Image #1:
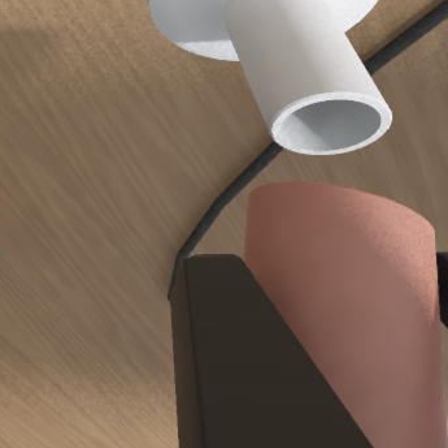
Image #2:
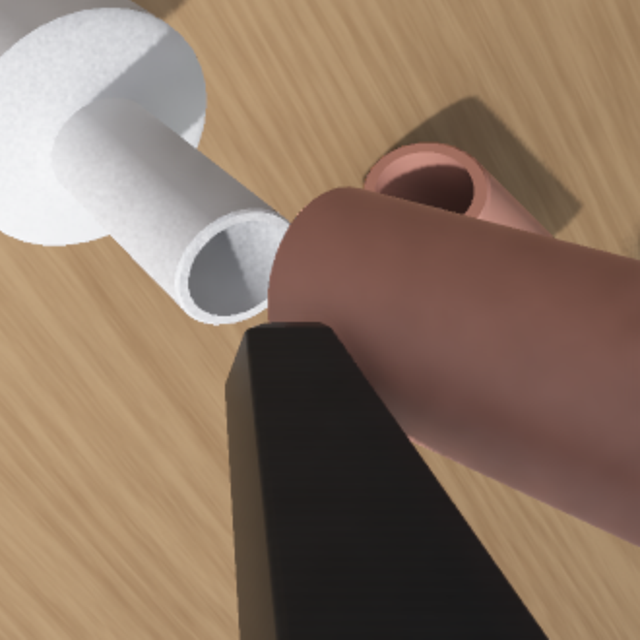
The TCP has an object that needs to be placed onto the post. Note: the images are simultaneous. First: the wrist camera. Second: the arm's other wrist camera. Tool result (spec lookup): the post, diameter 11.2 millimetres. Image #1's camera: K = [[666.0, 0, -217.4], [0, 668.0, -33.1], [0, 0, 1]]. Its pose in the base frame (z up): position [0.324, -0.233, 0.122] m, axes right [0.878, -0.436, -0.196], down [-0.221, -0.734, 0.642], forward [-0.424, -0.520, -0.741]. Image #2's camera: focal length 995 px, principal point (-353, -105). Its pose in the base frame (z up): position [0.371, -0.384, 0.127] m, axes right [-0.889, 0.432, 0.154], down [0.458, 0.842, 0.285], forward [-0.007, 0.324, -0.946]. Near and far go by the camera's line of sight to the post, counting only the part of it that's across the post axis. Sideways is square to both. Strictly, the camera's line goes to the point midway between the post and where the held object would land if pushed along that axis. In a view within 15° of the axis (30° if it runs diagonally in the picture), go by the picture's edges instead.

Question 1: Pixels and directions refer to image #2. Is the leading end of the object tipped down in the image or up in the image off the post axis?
down
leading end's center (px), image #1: (334, 213)
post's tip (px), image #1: (329, 126)
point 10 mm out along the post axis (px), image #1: (370, 208)
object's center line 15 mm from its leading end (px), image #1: (333, 364)
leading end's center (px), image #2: (336, 290)
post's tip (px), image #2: (239, 269)
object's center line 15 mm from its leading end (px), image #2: (595, 382)
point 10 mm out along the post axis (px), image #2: (338, 357)
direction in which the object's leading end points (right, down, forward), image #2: [-0.37, 0.01, 0.93]
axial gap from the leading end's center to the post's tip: 8.3 mm
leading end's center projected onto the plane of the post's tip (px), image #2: (254, 222)
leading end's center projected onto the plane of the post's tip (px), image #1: (305, 148)
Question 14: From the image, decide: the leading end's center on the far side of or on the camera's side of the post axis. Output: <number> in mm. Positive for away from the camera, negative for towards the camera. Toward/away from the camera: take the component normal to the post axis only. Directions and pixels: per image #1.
3.1
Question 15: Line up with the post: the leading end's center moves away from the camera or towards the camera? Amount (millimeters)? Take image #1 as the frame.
towards, 3.1 mm
